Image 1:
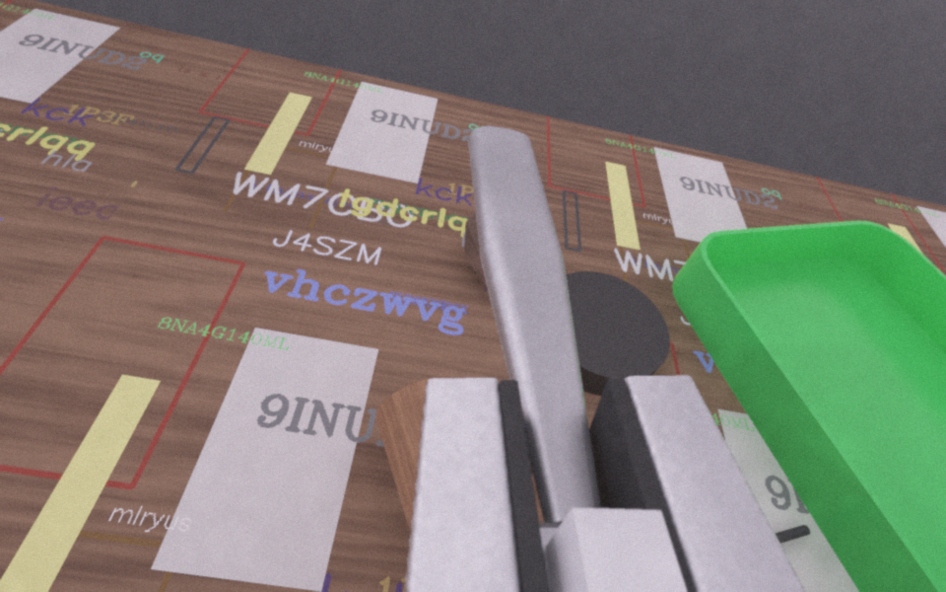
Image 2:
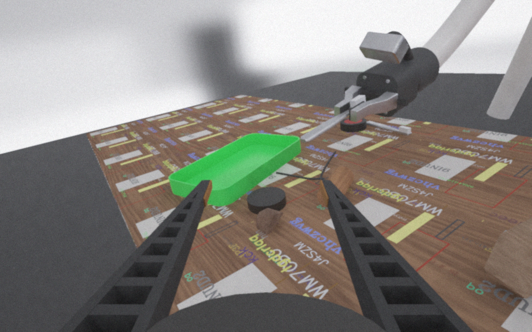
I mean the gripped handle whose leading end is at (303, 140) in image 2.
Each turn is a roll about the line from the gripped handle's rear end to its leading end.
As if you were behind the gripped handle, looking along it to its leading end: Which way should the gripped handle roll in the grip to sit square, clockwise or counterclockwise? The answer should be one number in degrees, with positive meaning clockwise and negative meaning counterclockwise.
-8
